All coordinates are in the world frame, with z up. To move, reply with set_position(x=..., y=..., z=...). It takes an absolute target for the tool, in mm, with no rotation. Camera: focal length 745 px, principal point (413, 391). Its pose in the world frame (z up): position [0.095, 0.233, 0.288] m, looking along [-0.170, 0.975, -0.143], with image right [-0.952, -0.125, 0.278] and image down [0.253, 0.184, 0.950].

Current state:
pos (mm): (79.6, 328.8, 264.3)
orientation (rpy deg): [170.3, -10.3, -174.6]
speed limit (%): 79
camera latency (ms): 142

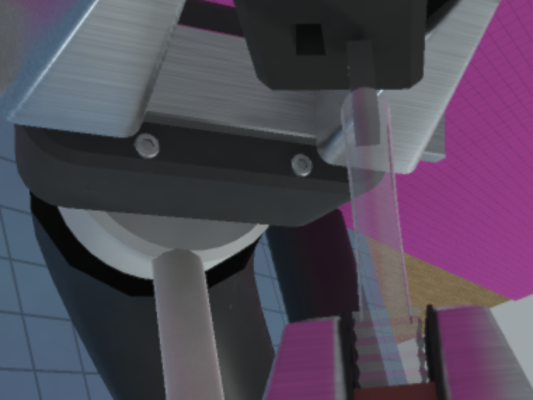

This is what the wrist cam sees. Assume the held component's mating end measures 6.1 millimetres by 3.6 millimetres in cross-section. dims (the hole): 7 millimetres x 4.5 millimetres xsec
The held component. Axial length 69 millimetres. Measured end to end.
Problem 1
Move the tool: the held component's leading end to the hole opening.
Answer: set_position(x=86.4, y=328.5, z=261.0)
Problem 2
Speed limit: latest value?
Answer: 79%
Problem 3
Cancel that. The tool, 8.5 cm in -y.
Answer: set_position(x=79.6, y=243.8, z=264.3)
